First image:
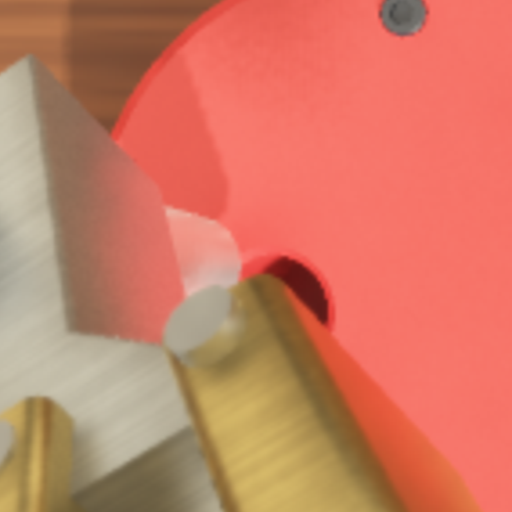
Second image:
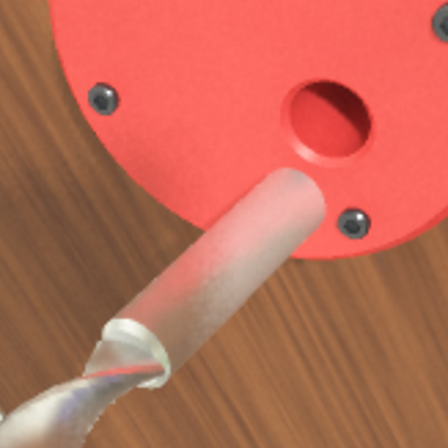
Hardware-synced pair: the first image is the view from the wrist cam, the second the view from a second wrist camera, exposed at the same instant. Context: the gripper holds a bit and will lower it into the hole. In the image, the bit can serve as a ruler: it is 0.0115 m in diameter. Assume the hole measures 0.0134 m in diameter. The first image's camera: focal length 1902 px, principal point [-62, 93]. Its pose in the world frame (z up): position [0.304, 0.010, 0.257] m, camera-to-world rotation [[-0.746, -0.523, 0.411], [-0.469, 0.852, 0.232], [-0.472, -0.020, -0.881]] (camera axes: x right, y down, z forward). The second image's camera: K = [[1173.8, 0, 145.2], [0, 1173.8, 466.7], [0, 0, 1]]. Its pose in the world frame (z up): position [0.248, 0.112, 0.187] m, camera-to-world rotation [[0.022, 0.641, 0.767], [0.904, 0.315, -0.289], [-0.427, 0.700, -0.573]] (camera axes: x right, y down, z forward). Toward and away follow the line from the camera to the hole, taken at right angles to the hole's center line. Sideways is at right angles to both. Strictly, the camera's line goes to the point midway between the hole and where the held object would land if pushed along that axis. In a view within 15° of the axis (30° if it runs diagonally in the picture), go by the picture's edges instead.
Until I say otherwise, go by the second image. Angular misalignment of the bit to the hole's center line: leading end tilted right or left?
right
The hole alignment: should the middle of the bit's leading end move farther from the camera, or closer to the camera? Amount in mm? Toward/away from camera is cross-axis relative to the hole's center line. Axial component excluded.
closer, 9 mm
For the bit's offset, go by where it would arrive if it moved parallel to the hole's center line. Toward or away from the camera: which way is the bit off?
Away from the camera
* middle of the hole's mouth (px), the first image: [272, 309]
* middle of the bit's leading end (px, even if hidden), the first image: [195, 264]
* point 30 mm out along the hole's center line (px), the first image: [184, 332]
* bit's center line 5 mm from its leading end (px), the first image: [186, 262]
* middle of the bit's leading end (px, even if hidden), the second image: [296, 197]
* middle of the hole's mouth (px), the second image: [326, 124]
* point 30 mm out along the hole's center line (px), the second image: [255, 236]
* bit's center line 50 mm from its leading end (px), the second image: [115, 373]
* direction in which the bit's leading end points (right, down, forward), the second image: [0.56, -0.60, 0.56]
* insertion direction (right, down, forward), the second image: [0.43, -0.70, 0.57]
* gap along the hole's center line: 8 mm
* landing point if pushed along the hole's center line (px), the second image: [314, 170]
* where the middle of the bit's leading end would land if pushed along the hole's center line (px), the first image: [218, 260]
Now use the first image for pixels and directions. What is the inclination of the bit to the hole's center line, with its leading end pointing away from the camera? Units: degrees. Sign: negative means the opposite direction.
9
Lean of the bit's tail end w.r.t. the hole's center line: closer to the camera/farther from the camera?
closer
